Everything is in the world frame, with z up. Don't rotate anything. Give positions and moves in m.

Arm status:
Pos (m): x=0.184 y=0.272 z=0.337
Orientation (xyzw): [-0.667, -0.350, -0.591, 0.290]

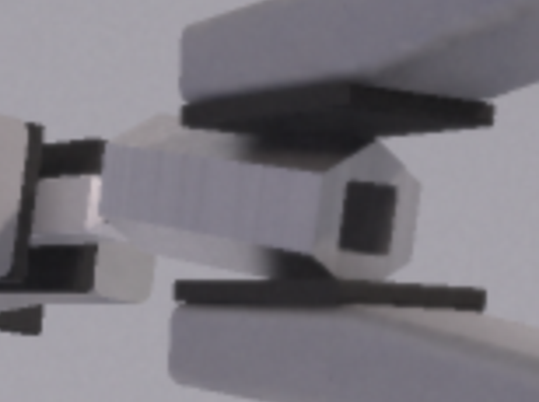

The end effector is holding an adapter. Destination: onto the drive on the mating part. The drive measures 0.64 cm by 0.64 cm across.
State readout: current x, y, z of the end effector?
x=0.184 y=0.272 z=0.337
